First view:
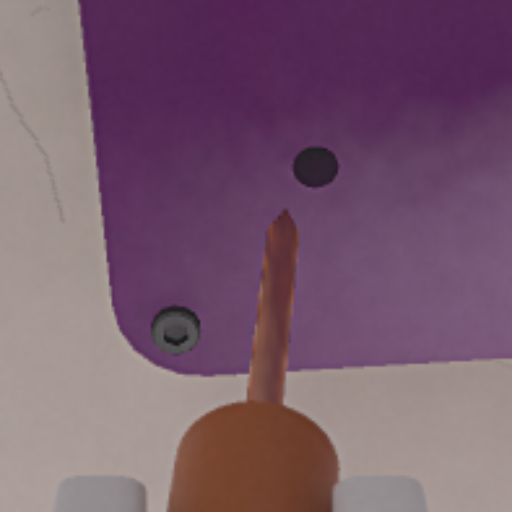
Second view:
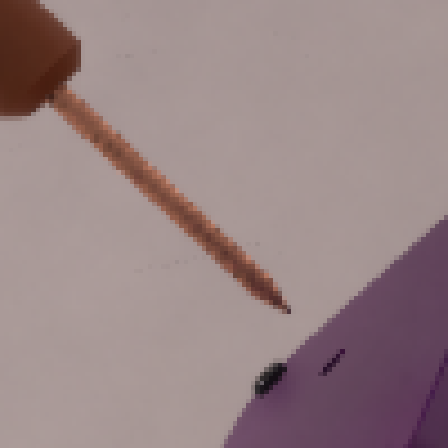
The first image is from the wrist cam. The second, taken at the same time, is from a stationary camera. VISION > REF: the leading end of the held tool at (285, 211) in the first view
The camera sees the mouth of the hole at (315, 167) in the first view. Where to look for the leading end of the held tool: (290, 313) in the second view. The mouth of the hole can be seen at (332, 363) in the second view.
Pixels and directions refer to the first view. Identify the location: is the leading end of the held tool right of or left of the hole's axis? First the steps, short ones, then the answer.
Tip at (285, 211), hole at (315, 167)
Gap along the axis ≈ 6.7 mm
Pushed straight in, it lands at (283, 175)
Its miss has a component of 32.4 px left
Scale that way ≈ 11.72 px/mm
Offset = 32.4 / 11.72 = 2.8 mm
Final answer: Left

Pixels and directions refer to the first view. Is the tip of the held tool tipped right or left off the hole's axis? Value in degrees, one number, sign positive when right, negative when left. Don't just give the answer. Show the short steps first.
Tip at (285, 211)
30 mm back along its center line: (263, 413)
If it were straight, that would be at (295, 401)
The difference has a component of 33.0 px left
At about 14.11 px/mm, that's 33.0 / 14.11 = 2.3 mm
Its back end leans asin(2.3 / 30) = 4° that way, so its tip points right
Final answer: 4

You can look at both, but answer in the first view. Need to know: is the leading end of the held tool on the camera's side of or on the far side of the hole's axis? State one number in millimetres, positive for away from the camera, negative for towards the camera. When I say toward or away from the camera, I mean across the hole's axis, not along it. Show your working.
The first view: tip at (285, 211), hole at (315, 167)
The second view: tip at (290, 313), hole at (332, 363)
Let g be the gap along the axis, d the offset away from the first view's camera, and s the offset to the right in the first view
s ≈ -2.8 mm
In the first view it looks 3.4 mm out along the axis: 0.43 g + 0.9 d + 0.02 s = 3.4
In the second view it looks 7.0 mm out along the axis: 0.98 g + 0.1 d - 0.16 s = 7.0
Solving: g = 6.6 mm, d = 0.7 mm
Final answer: 0.7

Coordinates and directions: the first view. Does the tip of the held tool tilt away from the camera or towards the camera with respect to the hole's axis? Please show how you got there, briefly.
If it were straight, the held tool would be seen about 27° from end-on
It's seen about 29° from end-on
Its back end leans 29 - 27 = 2° away from the camera, so its tip points towards the camera
Final answer: Towards
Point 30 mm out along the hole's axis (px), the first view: (330, 344)
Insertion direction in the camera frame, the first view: [0.00, -0.49, 0.87]
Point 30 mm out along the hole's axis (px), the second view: (126, 176)
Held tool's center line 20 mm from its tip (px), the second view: (155, 187)
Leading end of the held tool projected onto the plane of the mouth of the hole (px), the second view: (334, 353)
